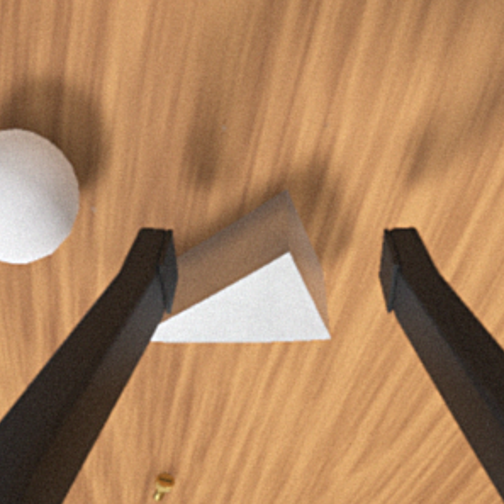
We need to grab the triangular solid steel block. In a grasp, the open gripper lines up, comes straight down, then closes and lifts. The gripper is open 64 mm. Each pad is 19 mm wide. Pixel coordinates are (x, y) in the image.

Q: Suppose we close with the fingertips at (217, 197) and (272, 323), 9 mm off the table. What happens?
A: It's held firmly, and lifts cleanly.
